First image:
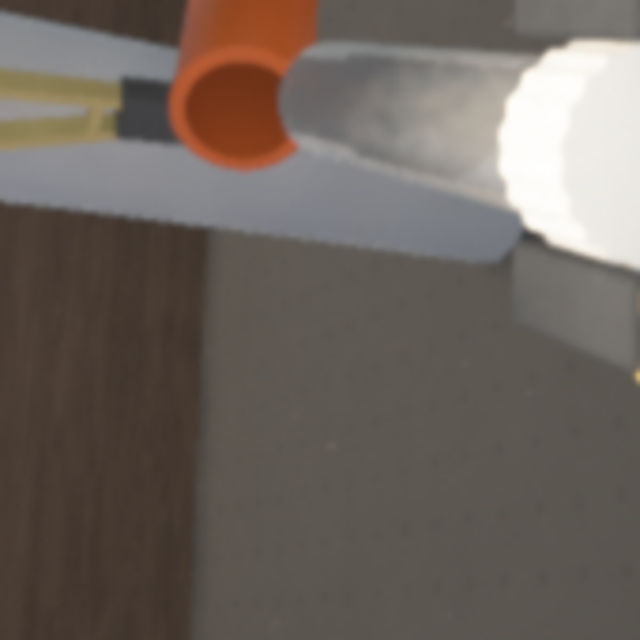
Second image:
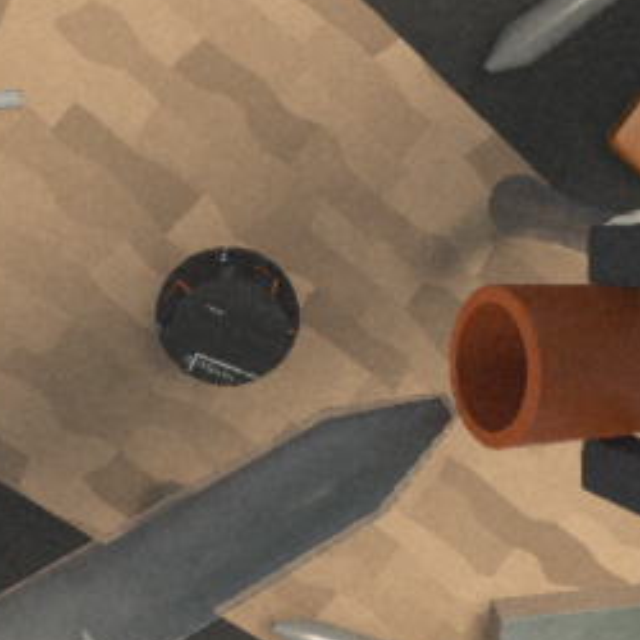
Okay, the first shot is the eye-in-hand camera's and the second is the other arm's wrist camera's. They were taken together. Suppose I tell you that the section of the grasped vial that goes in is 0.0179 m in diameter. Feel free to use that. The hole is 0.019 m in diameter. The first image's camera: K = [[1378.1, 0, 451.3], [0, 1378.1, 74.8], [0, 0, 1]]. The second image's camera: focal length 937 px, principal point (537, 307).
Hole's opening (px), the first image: (242, 111)
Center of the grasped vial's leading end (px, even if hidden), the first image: (297, 93)
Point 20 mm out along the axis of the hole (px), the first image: (234, 179)
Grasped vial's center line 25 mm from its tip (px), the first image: (356, 103)
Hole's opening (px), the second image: (489, 366)
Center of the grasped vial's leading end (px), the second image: (450, 404)
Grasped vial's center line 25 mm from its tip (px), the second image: (301, 493)
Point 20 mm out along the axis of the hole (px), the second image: (362, 373)
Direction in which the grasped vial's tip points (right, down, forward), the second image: [0.84, -0.48, 0.25]
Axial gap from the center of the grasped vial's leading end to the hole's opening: 1.7 mm
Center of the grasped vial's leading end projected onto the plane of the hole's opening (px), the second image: (460, 403)
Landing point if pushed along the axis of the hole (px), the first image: (297, 88)

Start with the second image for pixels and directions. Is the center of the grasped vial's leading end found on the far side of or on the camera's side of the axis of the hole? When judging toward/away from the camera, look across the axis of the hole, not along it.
Far side

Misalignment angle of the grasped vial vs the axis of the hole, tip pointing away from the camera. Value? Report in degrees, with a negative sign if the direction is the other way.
-22

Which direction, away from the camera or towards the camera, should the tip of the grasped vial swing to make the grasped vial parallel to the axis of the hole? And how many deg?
22° away

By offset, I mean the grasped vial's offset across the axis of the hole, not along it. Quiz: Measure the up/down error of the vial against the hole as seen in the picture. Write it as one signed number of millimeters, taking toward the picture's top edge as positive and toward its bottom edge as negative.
-5.2 mm

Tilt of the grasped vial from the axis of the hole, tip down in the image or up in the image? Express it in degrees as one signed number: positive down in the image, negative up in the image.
-27

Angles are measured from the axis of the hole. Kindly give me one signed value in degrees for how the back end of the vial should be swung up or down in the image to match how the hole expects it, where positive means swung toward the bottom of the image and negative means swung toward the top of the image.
-27°
